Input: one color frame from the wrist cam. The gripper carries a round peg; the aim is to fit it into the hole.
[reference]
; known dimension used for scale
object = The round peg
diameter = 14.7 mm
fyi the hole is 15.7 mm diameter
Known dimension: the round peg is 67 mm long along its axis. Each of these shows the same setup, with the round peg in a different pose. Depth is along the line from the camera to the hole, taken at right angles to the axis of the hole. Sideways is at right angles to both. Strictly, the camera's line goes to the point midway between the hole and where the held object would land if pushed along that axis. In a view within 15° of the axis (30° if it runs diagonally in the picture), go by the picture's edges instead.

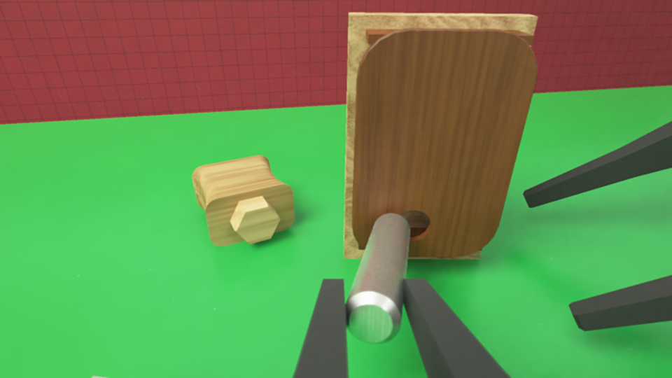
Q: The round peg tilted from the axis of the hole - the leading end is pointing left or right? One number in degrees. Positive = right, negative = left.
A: 7.7
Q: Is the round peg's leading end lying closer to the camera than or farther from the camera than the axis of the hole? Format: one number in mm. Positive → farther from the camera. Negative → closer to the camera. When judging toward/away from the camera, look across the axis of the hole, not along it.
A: -2.9
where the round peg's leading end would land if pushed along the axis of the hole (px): [391, 225]
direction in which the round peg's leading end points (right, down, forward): [0.21, -0.25, 0.94]
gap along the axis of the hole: 2.6 mm

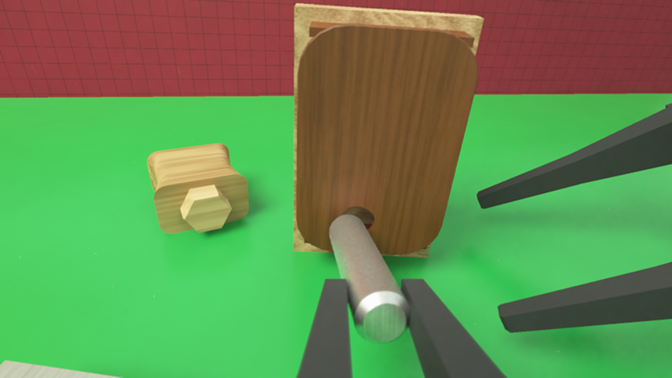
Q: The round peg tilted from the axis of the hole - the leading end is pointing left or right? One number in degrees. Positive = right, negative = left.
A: -7.8
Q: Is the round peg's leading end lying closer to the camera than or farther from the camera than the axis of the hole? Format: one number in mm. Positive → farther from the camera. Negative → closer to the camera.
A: 1.5
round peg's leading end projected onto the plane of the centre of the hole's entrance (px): [346, 225]
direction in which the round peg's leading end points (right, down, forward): [-0.11, -0.24, 0.97]
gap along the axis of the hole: 3.2 mm

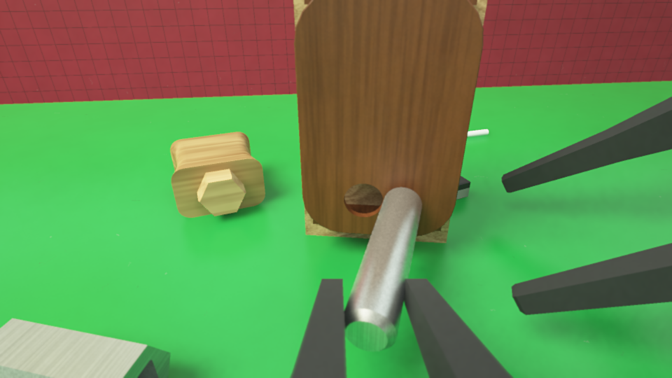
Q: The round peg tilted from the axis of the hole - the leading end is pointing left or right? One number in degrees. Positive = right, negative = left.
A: 10.5
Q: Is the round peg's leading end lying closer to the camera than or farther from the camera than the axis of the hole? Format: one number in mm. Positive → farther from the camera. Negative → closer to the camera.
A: -0.4
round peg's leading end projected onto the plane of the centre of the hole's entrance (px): [403, 199]
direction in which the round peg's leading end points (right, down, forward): [0.28, -0.48, 0.83]
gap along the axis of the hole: 1.1 mm

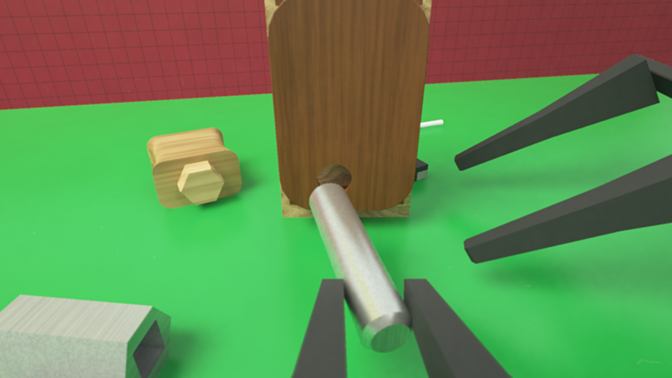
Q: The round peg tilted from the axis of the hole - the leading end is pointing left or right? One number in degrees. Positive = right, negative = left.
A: -15.3
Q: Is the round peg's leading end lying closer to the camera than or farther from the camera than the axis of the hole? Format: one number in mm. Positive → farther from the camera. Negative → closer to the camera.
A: -4.9
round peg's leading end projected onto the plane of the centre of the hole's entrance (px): [327, 170]
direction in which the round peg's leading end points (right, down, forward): [-0.26, -0.52, 0.82]
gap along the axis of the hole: 23.5 mm

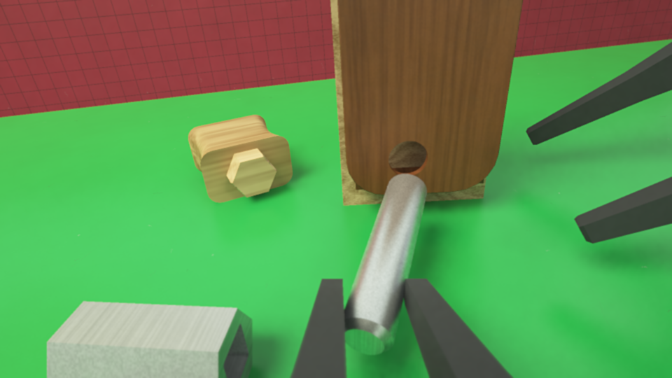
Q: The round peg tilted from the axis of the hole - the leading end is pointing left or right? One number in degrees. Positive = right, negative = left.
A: 19.7
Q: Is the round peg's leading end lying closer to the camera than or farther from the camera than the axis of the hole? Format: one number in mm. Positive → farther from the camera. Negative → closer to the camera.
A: 4.9
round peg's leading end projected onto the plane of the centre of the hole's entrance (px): [403, 172]
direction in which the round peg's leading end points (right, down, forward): [0.31, -0.60, 0.74]
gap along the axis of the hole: 12.2 mm

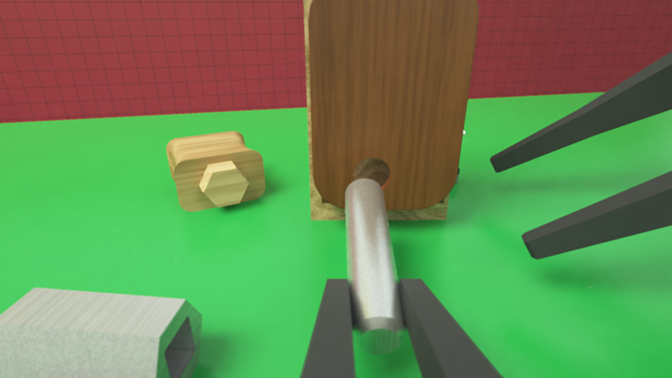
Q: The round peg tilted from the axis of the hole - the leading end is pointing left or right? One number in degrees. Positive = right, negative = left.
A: 1.7
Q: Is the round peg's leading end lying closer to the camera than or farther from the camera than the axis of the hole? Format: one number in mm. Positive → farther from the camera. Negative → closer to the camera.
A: 0.8
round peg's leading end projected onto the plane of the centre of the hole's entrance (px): [361, 178]
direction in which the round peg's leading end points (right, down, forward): [0.00, -0.56, 0.83]
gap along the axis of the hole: 12.6 mm

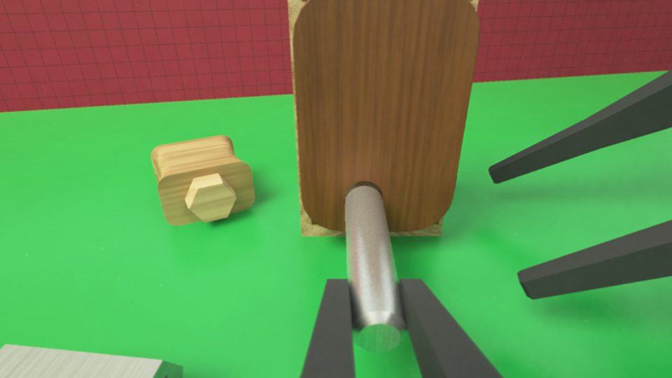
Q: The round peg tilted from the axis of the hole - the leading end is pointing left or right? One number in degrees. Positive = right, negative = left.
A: 0.0
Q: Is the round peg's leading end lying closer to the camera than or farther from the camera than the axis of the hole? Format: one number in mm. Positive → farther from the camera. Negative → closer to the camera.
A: 0.0
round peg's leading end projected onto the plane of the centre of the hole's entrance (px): [363, 198]
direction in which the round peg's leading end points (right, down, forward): [0.00, -0.49, 0.87]
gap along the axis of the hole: 1.1 mm

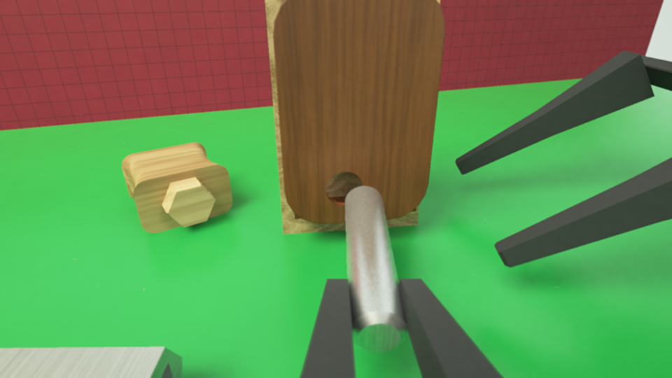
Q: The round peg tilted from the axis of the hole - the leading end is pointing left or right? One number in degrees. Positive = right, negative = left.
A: 7.3
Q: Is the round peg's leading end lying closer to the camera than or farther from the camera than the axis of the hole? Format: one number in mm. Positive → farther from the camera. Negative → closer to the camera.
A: 2.6
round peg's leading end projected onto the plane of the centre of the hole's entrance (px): [359, 189]
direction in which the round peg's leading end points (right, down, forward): [0.00, -0.49, 0.87]
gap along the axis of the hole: 8.9 mm
